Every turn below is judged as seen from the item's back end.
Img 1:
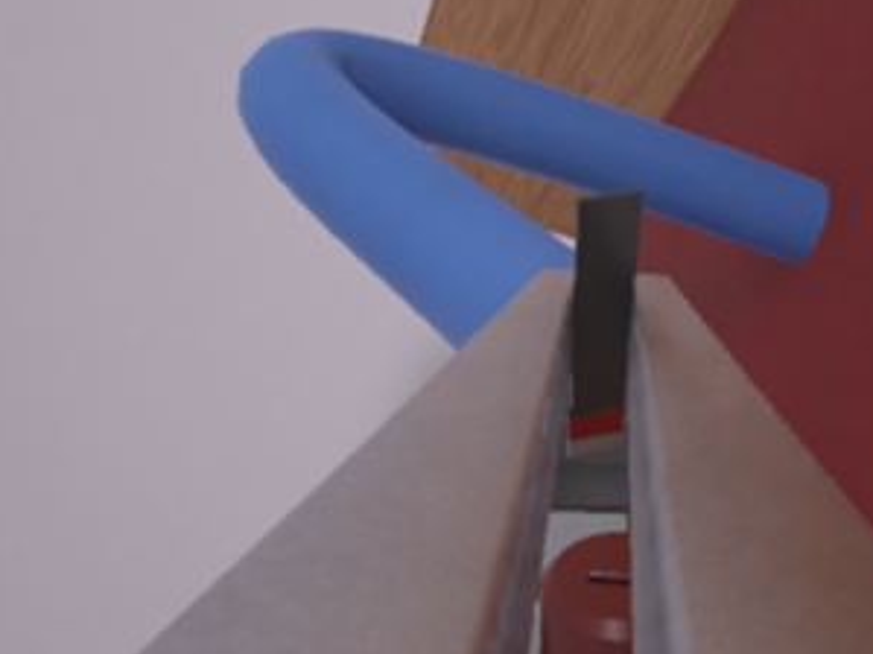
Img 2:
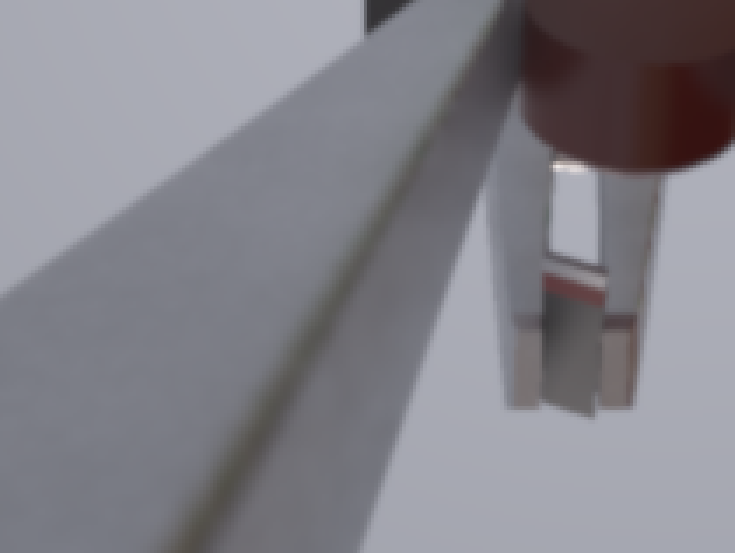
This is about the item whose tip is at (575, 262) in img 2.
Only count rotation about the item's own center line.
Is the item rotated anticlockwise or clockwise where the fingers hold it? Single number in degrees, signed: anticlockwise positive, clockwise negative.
17
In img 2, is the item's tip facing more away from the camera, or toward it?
toward
